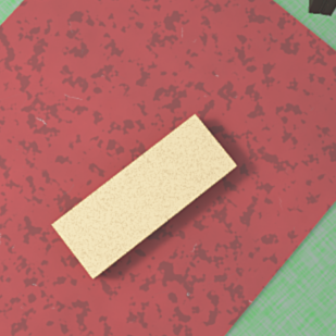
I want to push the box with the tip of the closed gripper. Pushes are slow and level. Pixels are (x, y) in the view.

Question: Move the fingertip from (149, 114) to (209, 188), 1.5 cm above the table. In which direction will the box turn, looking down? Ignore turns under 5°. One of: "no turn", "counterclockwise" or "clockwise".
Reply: clockwise
